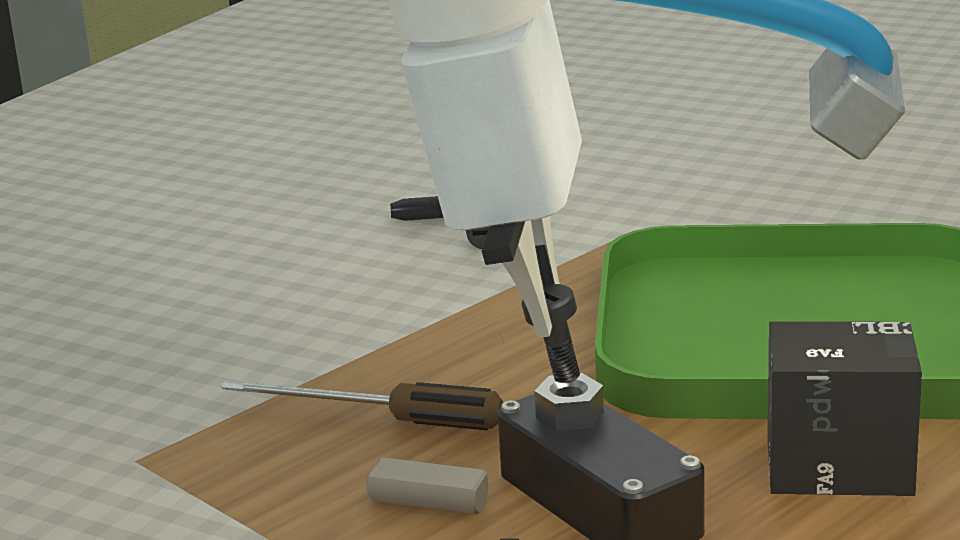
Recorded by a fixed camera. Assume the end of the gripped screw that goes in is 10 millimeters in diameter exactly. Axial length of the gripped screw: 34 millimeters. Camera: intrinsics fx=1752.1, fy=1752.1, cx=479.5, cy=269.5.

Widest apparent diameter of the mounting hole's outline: 28 px
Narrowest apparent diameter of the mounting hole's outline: 13 px

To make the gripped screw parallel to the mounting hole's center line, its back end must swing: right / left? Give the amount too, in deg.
Right, 10°
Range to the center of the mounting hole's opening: 65.0 cm
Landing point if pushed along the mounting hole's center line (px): (568,395)
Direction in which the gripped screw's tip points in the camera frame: [0.24, 0.87, 0.43]
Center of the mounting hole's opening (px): (568,388)
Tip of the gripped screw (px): (567,376)
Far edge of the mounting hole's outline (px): (568,381)

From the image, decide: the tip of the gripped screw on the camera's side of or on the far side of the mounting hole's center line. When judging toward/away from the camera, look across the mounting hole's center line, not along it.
Camera's side
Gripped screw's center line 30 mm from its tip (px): (549,306)

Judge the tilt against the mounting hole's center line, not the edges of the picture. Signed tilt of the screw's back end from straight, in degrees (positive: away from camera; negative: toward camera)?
-3°

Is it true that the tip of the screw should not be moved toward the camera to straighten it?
No
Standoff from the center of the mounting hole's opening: 0.78 cm
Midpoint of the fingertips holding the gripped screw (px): (549,314)
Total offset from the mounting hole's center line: 0.60 cm
